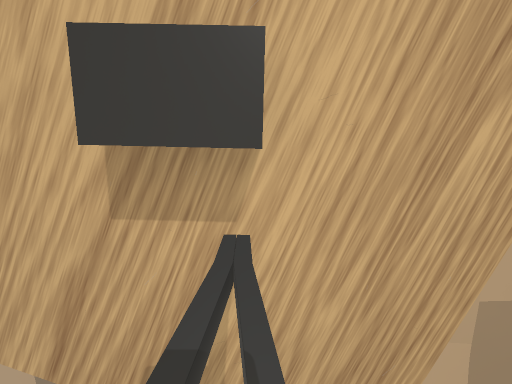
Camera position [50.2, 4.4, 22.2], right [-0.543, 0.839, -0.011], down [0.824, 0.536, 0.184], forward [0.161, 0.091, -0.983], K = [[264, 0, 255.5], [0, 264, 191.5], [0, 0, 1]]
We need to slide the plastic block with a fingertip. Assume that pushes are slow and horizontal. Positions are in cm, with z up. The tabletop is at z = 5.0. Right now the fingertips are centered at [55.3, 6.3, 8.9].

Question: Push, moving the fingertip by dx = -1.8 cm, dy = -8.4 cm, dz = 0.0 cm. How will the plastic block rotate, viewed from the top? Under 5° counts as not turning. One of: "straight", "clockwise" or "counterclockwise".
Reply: clockwise

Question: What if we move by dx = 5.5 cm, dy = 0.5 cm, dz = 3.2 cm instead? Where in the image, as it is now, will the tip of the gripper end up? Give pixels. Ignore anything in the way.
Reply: [174, 375]

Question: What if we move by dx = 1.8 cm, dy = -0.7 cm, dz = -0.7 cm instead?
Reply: [210, 259]
